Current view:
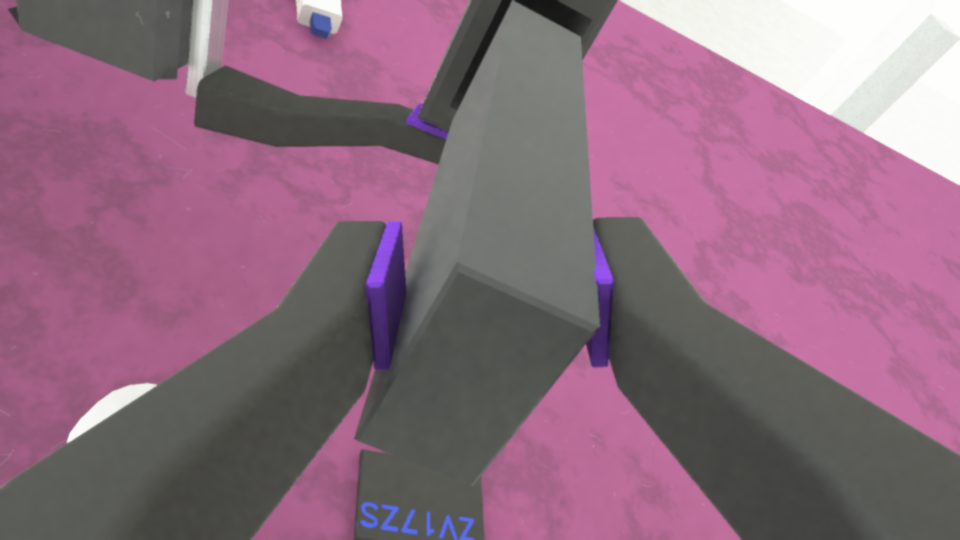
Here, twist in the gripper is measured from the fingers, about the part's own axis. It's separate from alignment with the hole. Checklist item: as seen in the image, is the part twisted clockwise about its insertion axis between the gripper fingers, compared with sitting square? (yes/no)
Yes
